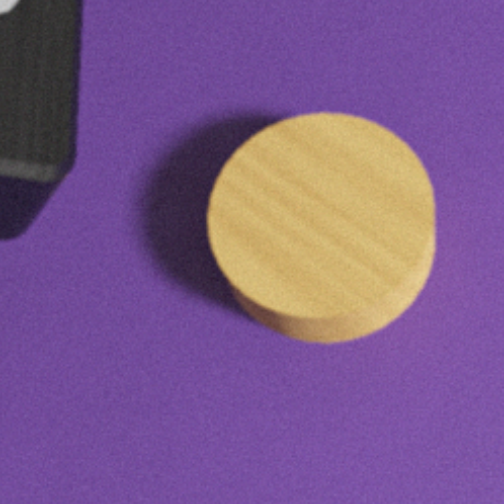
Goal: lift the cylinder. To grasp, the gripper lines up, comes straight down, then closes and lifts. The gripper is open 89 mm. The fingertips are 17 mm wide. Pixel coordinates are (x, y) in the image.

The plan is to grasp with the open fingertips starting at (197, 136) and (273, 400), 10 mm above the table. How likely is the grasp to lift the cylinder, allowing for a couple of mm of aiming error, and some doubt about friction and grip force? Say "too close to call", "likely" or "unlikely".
too close to call
